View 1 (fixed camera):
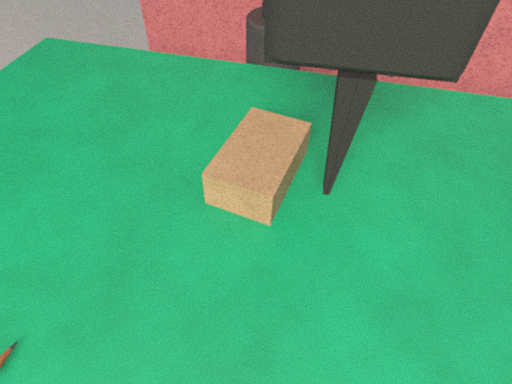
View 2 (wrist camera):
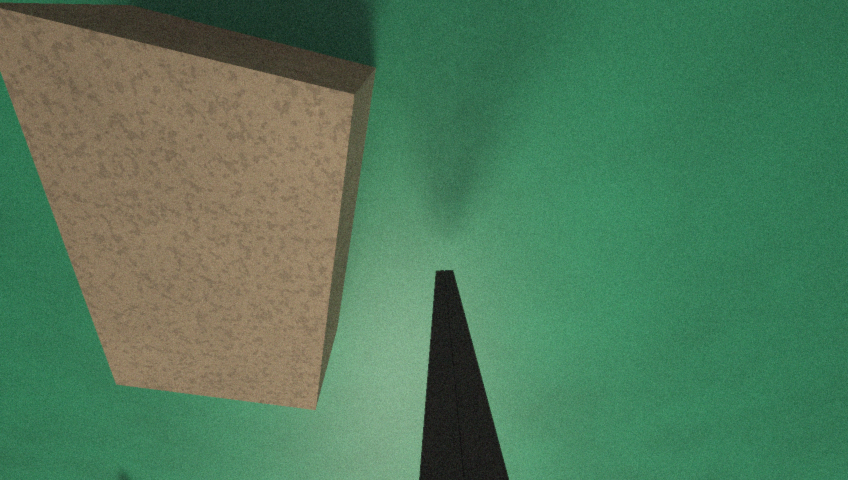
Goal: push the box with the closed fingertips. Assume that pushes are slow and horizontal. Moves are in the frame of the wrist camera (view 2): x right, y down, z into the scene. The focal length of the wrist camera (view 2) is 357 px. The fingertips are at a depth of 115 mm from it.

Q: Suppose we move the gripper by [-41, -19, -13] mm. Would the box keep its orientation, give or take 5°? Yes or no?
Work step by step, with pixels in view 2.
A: The push goes from [443, 283] to [302, 221].
In view 2, it goes mostly left.
The center of mass is at [236, 237]. Projected to the push's height, it's at [241, 231].
The push's line passes above the center of mass.
Pushing left, above the center of mass, turns it counterclockwise.
Answer: No
